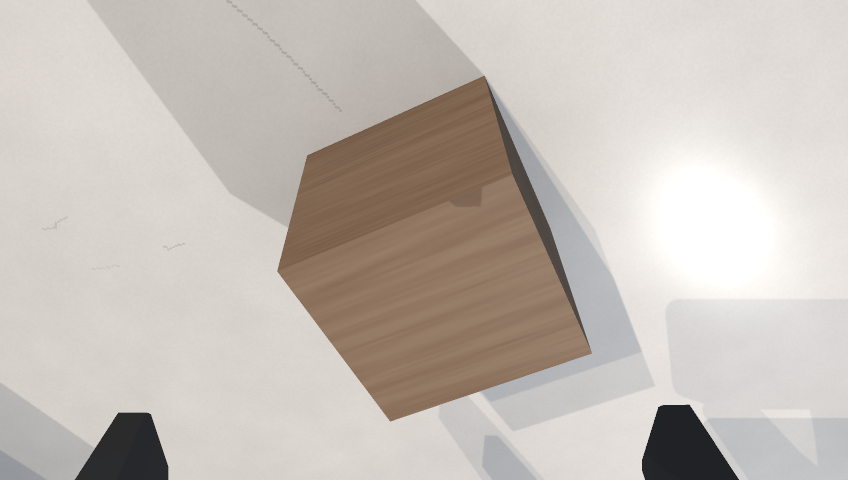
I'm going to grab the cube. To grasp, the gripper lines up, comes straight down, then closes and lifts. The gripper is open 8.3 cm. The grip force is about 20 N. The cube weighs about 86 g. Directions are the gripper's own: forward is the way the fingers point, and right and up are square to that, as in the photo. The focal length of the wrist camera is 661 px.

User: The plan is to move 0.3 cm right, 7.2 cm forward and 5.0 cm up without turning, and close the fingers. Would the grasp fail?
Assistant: Yes
